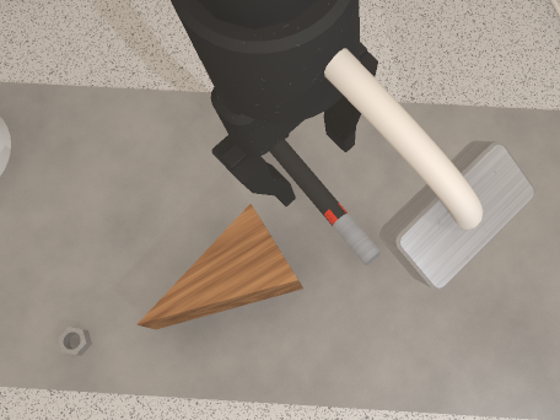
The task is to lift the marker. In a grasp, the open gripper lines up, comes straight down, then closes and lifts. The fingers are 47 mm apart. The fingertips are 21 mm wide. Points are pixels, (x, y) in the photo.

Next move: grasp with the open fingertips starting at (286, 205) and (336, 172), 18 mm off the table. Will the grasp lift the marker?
No
